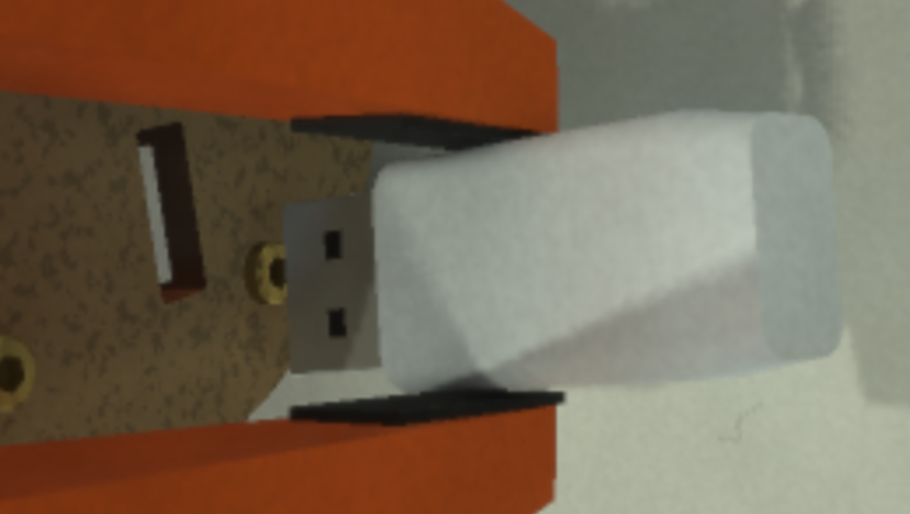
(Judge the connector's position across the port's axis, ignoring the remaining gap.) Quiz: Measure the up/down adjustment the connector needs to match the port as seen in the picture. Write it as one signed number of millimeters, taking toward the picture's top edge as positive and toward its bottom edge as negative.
+5.4 mm
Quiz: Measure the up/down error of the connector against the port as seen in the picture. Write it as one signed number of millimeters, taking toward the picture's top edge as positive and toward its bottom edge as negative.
-5.4 mm
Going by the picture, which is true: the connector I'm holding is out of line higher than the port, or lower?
lower
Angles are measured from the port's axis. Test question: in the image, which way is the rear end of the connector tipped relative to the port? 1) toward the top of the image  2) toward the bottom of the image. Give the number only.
1
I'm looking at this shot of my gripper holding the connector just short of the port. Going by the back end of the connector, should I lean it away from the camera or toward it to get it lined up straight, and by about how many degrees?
Away from the camera, 15.9°
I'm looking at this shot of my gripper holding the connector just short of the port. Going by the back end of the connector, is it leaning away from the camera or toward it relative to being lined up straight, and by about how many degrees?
Toward the camera, 15.9°
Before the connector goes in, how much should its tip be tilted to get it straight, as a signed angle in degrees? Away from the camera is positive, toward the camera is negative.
-15.9°
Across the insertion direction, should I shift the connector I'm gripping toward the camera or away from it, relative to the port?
I should shift it toward the camera.
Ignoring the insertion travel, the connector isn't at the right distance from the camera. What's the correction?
Bring it closer to the camera.
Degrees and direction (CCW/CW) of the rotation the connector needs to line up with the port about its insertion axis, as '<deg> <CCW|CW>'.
13.2 CCW
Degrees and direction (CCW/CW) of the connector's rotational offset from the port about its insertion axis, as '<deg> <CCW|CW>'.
13.2 CW
